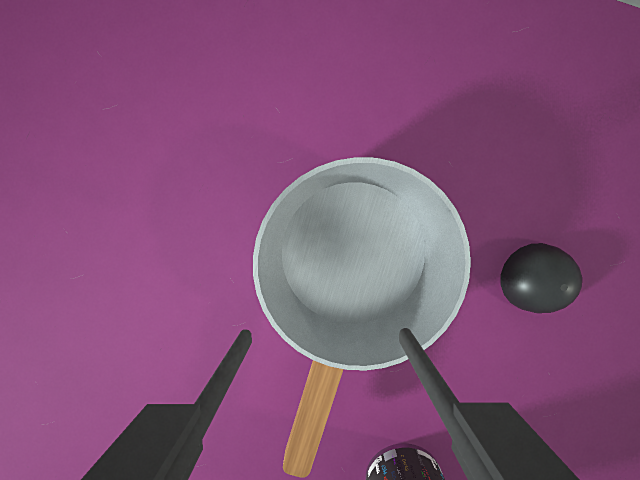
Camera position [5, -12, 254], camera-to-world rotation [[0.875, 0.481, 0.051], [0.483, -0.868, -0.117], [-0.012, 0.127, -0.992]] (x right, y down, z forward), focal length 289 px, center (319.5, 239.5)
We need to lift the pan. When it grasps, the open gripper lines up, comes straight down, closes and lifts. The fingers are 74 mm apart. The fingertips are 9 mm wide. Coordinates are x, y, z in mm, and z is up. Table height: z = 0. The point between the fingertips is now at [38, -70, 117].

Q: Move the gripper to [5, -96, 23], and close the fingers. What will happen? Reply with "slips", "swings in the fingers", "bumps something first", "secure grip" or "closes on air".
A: swings in the fingers

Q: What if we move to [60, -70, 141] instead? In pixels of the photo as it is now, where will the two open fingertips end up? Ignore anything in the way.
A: [284, 389] and [459, 388]

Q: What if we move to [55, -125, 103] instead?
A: [240, 420] and [368, 419]
